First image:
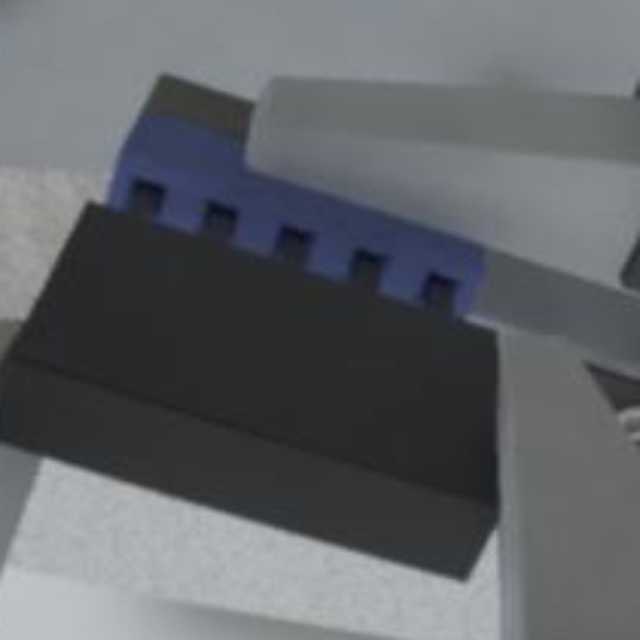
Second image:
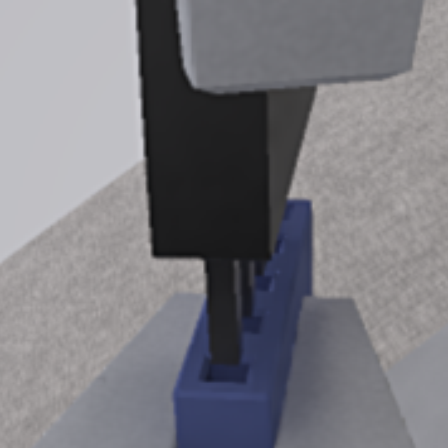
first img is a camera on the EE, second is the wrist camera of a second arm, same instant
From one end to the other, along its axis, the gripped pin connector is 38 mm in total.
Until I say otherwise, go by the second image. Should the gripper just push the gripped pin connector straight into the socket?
Yes. It's lined up and straight, so slide it straight in.
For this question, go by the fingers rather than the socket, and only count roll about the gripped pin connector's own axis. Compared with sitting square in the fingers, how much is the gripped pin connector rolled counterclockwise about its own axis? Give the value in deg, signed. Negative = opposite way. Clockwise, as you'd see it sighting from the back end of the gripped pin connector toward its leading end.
-18.5
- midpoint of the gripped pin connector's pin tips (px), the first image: (292, 249)
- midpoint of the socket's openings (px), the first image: (293, 244)
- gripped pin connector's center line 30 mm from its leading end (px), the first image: (257, 417)
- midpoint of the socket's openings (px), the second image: (252, 279)
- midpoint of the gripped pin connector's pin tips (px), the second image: (252, 269)
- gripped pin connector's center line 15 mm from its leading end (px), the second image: (247, 117)
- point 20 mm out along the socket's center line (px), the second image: (246, 74)
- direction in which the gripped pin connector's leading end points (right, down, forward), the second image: [-0.02, 0.89, 0.45]
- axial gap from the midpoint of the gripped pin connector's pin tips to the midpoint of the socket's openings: 1.1 mm
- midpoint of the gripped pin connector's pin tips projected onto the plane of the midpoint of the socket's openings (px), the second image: (252, 279)
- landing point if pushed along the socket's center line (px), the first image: (293, 244)
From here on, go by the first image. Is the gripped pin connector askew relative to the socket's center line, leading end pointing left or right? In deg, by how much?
0.0°
